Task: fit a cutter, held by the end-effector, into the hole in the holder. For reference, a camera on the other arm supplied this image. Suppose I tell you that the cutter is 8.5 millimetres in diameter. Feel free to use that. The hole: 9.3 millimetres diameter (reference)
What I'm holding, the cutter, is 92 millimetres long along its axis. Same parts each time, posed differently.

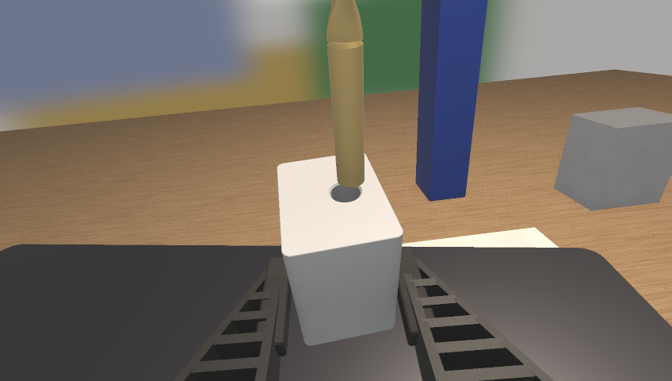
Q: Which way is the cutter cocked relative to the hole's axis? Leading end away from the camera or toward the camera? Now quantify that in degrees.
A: away, 1°

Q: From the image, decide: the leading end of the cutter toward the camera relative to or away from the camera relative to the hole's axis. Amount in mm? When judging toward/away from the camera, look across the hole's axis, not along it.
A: away, 3.7 mm

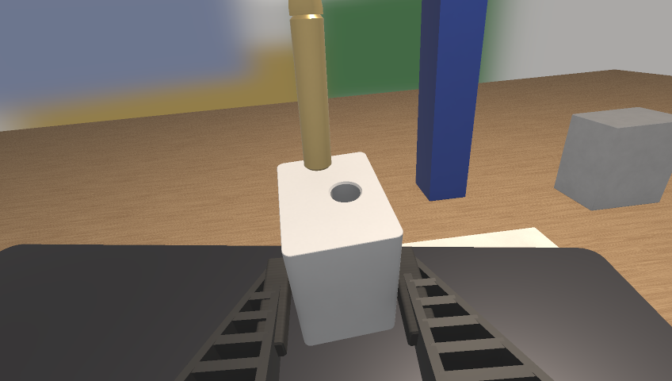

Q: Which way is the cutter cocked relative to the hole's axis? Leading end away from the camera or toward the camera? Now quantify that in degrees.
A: toward, 10°

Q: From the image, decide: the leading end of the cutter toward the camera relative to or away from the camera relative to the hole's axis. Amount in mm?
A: away, 6.3 mm

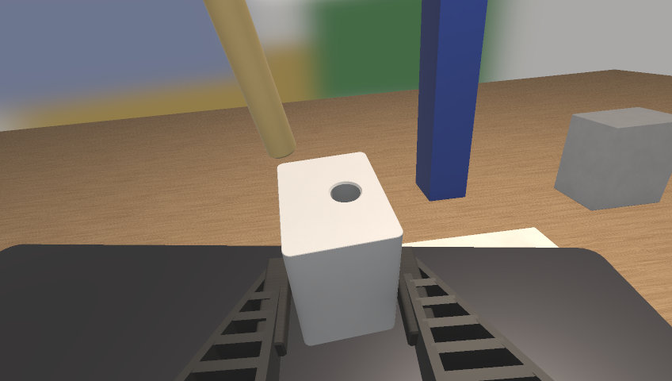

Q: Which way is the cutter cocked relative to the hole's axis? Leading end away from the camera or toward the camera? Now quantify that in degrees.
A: toward, 2°

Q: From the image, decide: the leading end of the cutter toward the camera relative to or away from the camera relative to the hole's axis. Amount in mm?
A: away, 4.3 mm

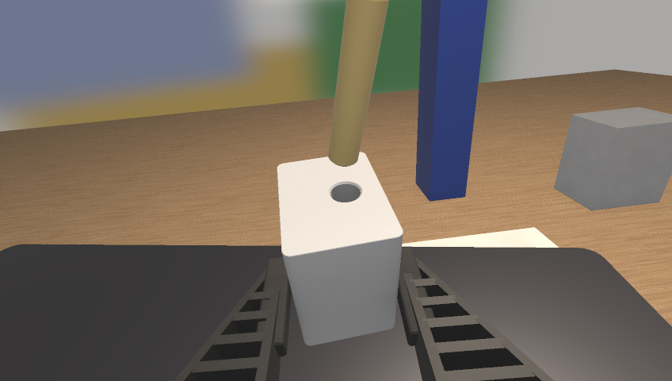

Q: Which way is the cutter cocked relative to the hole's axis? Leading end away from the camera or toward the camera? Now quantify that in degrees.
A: away, 4°

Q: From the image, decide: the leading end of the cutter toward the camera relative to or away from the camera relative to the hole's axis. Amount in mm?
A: toward, 0.1 mm

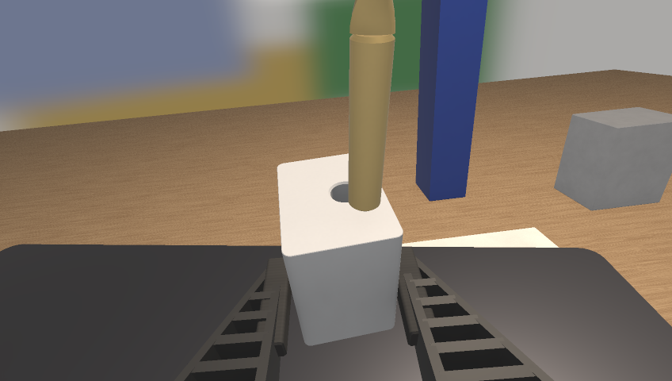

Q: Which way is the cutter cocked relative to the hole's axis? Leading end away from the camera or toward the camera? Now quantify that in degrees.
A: 0°

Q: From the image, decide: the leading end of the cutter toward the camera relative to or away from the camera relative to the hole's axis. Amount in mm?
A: toward, 12.0 mm

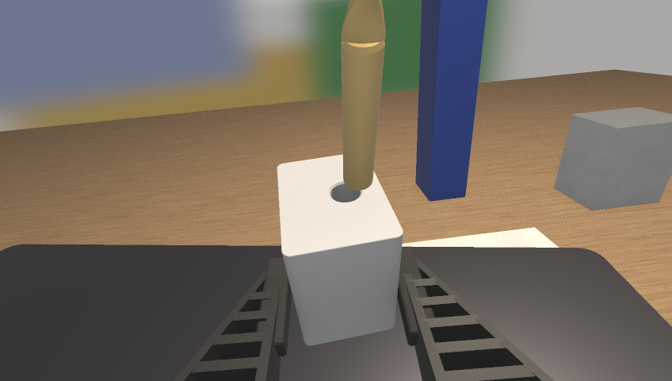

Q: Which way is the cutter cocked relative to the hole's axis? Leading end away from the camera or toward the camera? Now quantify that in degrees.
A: away, 12°

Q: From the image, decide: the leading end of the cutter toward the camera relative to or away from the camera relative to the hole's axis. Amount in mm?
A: toward, 1.9 mm

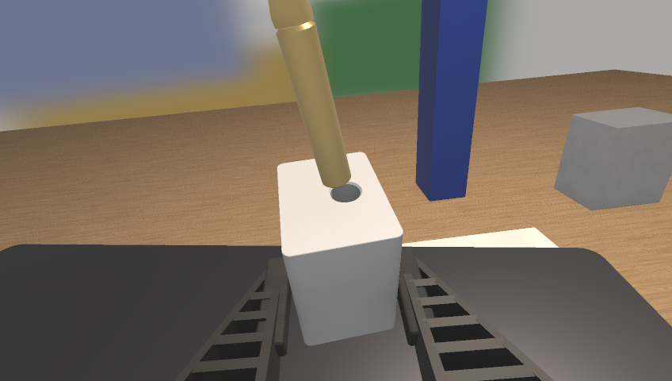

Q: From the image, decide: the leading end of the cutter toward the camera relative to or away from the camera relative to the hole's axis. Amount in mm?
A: toward, 3.4 mm

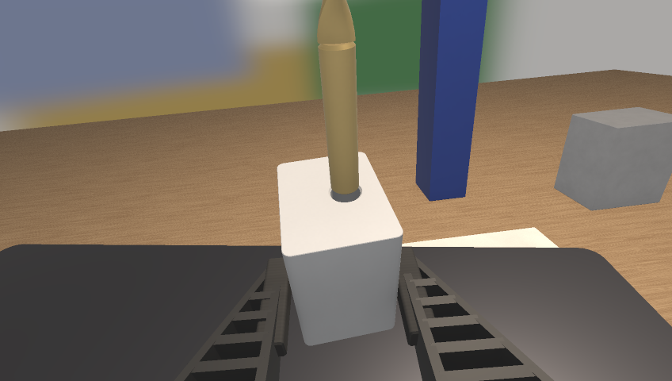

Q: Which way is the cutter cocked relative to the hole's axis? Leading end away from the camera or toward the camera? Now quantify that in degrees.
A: 0°

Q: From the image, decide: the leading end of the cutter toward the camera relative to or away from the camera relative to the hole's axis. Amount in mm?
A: 0.0 mm
